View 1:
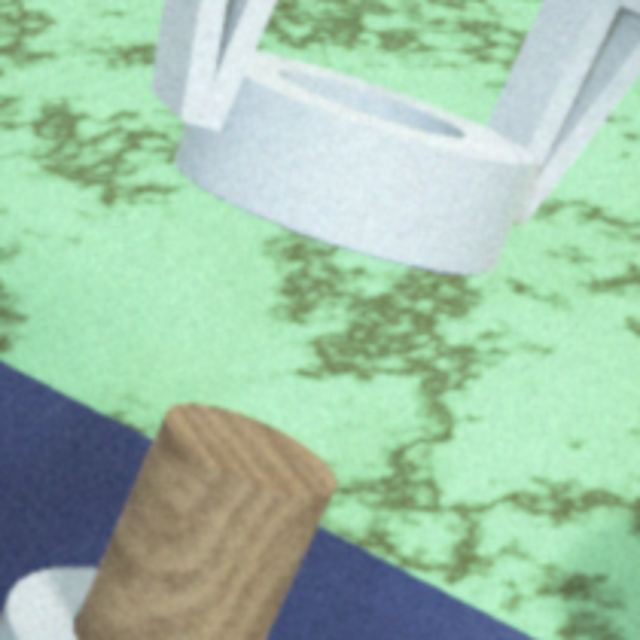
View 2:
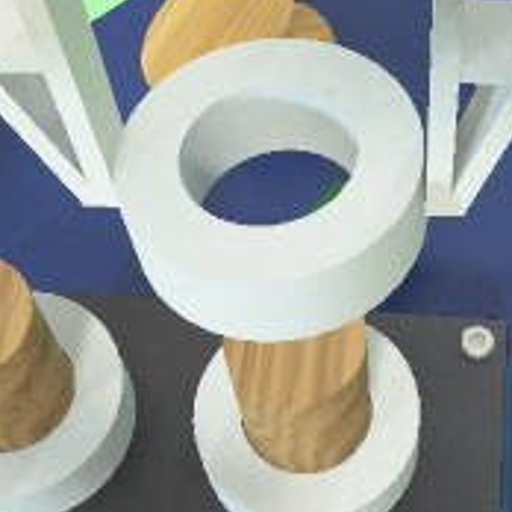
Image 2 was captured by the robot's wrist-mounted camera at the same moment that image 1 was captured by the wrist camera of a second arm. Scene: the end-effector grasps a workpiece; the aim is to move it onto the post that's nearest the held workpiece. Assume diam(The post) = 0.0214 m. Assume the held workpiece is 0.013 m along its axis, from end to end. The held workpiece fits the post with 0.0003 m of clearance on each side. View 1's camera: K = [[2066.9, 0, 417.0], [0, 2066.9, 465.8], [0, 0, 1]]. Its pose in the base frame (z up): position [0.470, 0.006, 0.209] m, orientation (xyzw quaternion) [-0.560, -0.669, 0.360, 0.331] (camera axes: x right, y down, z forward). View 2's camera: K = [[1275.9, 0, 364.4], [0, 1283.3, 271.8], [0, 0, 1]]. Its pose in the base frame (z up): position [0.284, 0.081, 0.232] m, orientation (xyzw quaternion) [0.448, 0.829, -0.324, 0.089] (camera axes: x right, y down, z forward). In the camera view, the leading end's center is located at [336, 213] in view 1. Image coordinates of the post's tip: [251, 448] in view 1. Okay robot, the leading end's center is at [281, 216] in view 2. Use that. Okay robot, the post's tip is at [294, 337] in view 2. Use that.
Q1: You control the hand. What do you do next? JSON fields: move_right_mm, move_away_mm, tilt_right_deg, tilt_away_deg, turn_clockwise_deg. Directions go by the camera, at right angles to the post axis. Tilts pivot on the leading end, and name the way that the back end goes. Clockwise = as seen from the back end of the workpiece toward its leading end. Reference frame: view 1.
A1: {"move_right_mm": 2.1, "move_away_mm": -3.1, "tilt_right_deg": 6, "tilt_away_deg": -3, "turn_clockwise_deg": 0}
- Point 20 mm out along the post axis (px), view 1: [320, 295]
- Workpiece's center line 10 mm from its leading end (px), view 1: [364, 128]
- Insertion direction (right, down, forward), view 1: [-0.41, 0.86, 0.31]
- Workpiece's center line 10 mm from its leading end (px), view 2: [271, 167]
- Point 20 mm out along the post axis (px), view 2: [284, 273]
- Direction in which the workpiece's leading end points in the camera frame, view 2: [0.07, 0.56, 0.83]
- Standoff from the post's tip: 28.5 mm
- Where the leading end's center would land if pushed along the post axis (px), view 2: [296, 314]
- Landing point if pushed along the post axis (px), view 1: [238, 433]

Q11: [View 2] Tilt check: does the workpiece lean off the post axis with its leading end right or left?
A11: Right
